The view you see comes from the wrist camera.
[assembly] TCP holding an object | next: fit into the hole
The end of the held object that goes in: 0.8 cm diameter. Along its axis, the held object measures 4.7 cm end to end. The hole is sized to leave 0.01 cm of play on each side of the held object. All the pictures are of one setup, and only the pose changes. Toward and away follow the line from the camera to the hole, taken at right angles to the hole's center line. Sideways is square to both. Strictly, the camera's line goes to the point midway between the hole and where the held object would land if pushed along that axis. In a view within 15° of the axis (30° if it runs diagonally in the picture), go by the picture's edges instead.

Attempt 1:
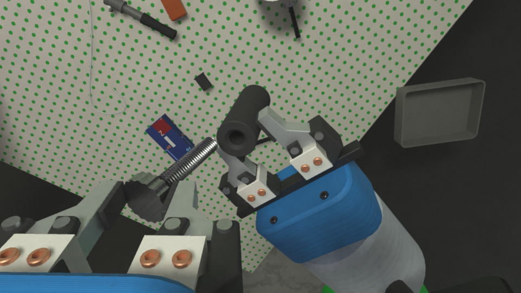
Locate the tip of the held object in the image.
(211, 143)

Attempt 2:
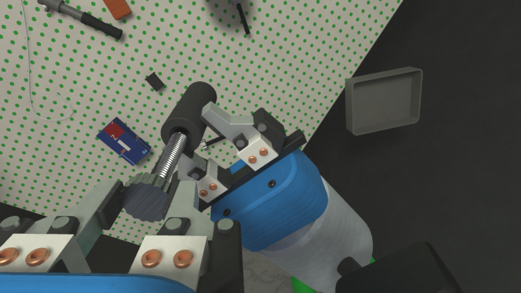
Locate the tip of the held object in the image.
(179, 138)

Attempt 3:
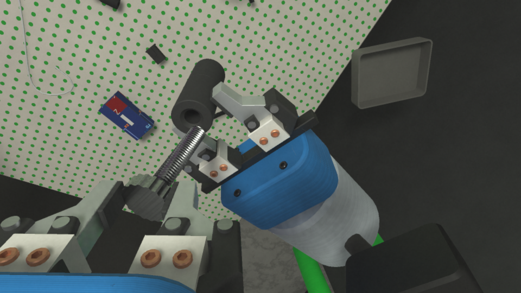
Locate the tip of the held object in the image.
(198, 132)

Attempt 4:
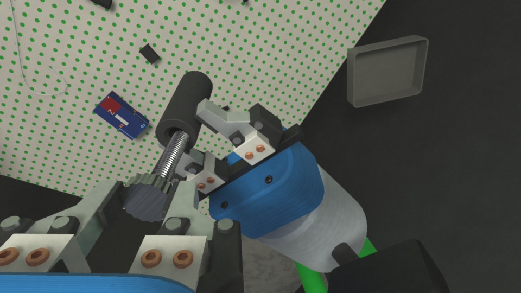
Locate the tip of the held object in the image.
(181, 137)

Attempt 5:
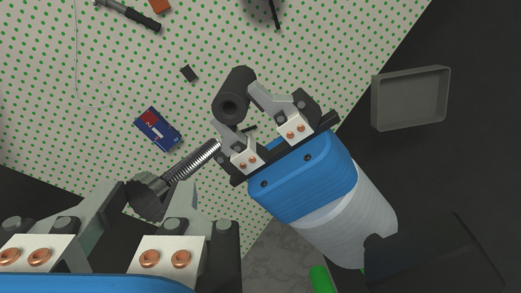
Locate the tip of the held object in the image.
(215, 144)

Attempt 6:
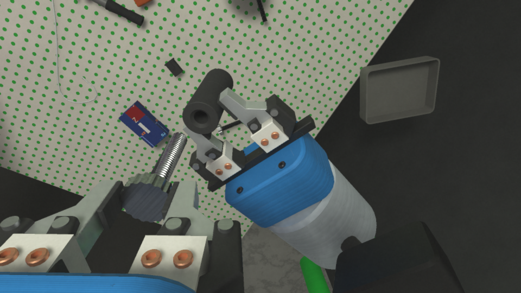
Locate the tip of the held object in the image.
(179, 138)
